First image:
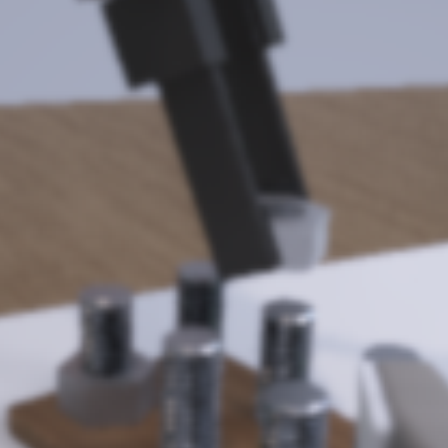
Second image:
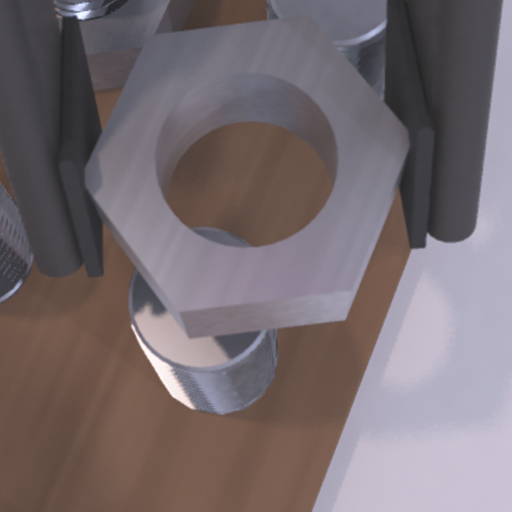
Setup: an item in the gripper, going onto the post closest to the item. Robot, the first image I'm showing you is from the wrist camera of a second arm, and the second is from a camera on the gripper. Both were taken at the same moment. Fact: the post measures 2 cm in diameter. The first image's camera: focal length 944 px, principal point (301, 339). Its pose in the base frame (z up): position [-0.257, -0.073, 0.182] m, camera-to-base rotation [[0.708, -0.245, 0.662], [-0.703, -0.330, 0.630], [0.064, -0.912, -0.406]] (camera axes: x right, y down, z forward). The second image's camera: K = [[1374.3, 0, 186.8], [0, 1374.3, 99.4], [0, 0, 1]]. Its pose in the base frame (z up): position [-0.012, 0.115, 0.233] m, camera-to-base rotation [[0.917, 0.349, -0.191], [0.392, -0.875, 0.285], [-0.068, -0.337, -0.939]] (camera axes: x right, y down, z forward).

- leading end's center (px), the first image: (275, 255)
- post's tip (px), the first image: (288, 308)
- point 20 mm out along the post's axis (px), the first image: (291, 254)
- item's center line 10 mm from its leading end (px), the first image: (277, 228)
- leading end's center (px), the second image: (250, 199)
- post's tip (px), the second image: (201, 297)
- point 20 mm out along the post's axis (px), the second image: (191, 262)
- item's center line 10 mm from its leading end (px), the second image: (247, 176)
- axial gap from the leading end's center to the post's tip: 15.7 mm
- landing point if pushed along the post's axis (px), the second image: (253, 231)
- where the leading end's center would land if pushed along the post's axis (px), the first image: (273, 297)
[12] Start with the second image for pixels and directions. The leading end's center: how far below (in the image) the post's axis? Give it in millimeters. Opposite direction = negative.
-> -8.7
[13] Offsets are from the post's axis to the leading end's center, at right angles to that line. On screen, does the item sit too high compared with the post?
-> Yes
